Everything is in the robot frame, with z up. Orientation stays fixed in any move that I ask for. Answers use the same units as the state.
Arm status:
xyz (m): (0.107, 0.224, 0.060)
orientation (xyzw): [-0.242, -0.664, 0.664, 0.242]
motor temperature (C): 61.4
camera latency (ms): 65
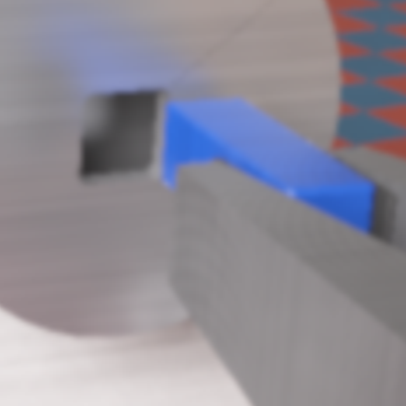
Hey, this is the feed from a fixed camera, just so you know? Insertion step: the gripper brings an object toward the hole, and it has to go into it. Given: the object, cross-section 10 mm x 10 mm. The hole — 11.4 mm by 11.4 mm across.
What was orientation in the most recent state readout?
[-0.242, -0.664, 0.664, 0.242]
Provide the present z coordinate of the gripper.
0.060 m
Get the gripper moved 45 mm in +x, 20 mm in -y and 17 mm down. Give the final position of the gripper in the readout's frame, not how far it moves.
(0.152, 0.204, 0.043)
